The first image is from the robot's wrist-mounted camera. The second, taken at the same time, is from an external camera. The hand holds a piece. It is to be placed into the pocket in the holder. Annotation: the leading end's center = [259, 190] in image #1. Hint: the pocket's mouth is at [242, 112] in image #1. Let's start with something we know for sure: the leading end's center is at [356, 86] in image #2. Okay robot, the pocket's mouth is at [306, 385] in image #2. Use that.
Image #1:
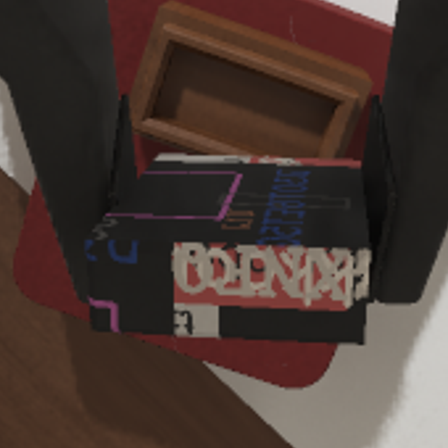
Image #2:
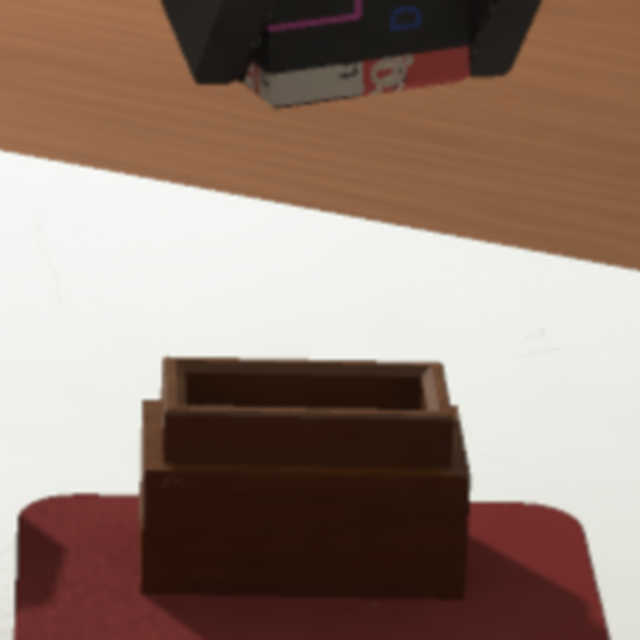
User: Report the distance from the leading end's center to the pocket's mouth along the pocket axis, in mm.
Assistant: 33.7

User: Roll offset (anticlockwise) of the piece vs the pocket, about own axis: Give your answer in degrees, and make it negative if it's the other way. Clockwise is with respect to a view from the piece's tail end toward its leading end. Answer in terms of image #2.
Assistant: 19

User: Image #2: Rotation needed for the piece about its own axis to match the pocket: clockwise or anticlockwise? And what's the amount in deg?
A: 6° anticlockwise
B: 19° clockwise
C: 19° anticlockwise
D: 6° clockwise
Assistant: B

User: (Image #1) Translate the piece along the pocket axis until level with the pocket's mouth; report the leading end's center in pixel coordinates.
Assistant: [265, 126]

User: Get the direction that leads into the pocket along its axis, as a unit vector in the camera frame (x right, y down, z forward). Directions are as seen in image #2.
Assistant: [-0.04, 0.91, 0.42]

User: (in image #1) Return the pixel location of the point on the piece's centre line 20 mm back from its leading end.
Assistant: [240, 246]

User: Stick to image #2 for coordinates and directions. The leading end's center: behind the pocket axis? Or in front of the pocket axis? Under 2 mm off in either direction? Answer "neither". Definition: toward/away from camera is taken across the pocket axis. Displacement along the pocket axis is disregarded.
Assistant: neither

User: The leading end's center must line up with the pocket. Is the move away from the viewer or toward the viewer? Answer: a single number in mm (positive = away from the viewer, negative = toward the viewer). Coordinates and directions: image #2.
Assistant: 0.7

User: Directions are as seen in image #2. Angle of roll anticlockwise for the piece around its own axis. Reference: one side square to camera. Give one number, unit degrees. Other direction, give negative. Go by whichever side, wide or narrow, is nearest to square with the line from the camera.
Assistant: 22

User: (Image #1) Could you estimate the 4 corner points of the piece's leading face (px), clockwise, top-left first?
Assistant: [167, 159], [353, 165], [350, 221], [168, 214]

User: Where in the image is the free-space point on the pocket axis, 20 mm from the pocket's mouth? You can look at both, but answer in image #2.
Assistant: [313, 207]

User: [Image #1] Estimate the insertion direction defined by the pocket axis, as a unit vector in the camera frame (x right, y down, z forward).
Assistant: [0.06, -0.37, 0.93]

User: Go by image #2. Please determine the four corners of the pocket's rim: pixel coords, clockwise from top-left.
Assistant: [184, 363], [422, 368], [429, 407], [186, 402]

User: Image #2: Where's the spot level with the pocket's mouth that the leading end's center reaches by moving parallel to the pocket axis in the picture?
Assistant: [342, 389]

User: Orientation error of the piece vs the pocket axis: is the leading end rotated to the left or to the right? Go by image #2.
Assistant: right

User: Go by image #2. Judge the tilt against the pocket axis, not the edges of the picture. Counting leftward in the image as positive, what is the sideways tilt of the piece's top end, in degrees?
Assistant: 4°

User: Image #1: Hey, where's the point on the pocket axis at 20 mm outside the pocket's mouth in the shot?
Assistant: [235, 142]
